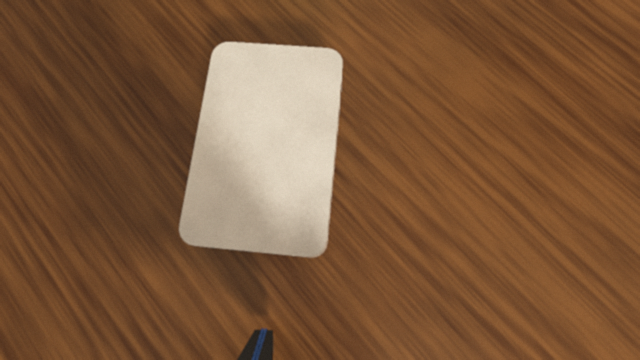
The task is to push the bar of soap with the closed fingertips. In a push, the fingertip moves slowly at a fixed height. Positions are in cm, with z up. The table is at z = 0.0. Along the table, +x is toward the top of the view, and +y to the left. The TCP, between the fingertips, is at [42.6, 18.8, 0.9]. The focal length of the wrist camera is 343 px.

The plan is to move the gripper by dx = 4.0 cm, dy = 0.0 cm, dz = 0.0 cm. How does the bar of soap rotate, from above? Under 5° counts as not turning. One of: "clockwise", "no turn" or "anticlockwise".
no turn

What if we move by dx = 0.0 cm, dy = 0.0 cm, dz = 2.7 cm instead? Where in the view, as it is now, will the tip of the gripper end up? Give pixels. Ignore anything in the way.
[246, 355]
